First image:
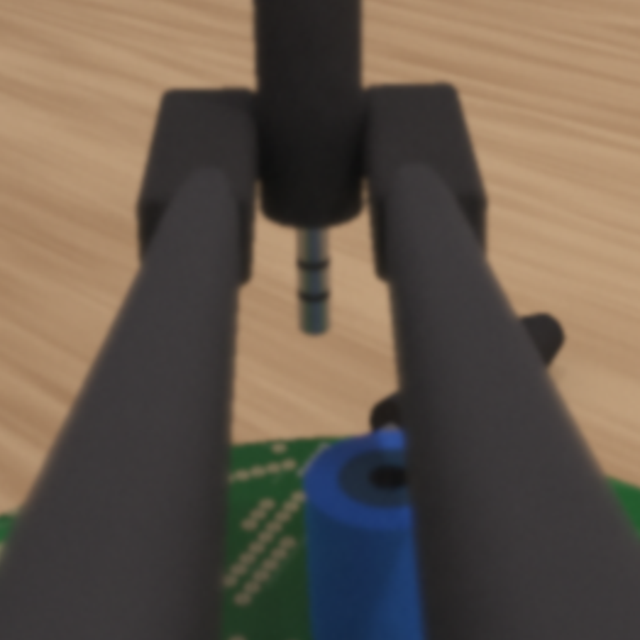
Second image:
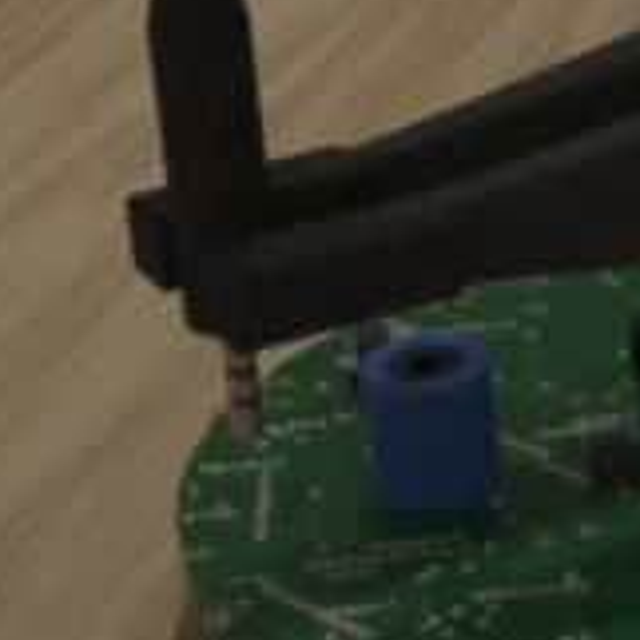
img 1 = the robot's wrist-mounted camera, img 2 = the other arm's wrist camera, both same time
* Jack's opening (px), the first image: (389, 477)
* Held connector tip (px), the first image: (314, 331)
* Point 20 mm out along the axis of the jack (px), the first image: (382, 267)
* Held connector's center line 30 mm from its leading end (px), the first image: (308, 54)
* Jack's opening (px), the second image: (424, 361)
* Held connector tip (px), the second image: (249, 436)
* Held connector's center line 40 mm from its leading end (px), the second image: (205, 81)
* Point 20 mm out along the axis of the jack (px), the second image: (404, 201)
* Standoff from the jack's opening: 2 mm
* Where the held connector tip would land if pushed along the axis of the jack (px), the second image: (251, 449)
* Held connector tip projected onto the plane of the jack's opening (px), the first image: (315, 345)
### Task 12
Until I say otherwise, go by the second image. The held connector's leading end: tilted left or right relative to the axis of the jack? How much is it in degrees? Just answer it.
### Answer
Left, 2 degrees
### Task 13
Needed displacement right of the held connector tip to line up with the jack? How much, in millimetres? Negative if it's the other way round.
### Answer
20
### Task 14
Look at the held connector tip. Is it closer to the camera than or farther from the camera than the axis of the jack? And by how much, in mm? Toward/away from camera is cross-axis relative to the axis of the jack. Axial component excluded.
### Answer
Closer, 15 mm
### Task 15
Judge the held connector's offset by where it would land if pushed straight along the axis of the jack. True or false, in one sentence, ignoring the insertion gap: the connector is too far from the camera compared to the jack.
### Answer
False, it is not too far from the camera.
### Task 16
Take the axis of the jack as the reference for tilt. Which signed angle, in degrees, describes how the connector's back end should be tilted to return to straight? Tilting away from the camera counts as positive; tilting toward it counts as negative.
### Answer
-2°
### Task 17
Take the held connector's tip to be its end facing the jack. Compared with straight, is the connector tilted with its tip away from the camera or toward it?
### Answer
It's tilted with its tip toward the camera.
